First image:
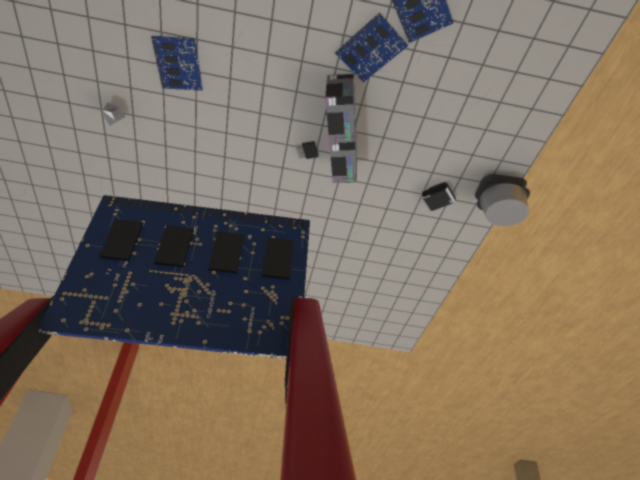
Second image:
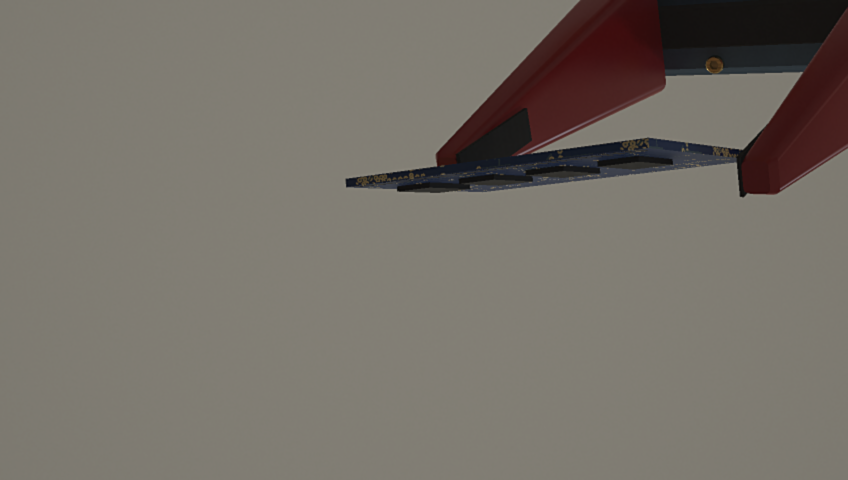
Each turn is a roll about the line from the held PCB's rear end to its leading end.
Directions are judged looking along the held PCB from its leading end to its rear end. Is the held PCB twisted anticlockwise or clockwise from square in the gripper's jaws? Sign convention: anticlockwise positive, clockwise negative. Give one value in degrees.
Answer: +7
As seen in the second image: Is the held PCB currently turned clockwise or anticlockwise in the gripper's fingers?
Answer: Anticlockwise
